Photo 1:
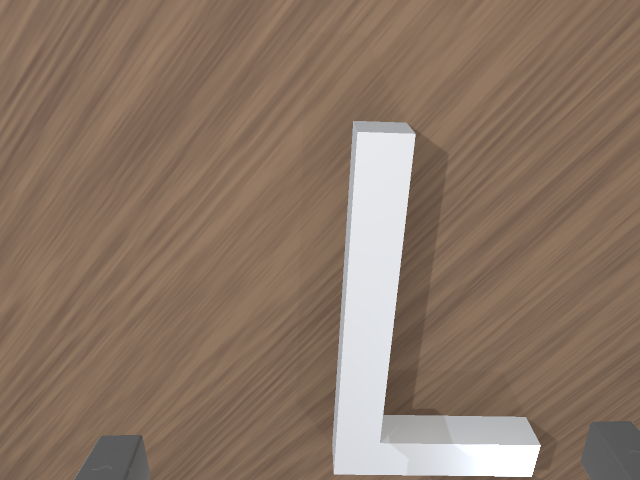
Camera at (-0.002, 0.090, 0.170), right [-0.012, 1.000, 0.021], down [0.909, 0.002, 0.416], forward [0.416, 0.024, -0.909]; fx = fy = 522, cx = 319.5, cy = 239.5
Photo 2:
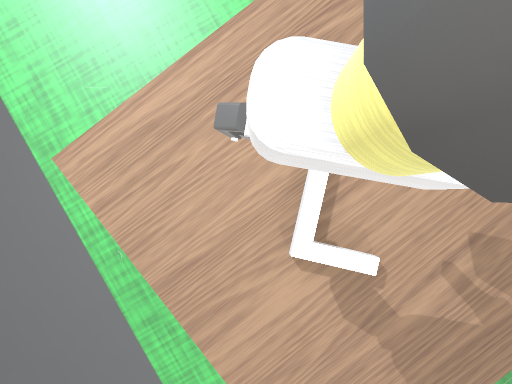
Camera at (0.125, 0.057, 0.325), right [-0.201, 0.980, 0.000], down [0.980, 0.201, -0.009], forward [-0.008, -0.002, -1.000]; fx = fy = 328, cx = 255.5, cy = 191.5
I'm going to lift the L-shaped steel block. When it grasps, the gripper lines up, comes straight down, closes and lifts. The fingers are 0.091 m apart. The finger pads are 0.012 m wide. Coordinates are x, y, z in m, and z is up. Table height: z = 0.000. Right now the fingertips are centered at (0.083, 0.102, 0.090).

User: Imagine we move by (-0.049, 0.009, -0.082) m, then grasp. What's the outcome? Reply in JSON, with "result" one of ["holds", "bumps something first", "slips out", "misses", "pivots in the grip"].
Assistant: {"result": "pivots in the grip"}

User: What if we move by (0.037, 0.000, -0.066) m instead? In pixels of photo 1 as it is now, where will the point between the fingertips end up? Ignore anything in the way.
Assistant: (342, 381)

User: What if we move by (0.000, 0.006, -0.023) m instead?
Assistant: (382, 378)
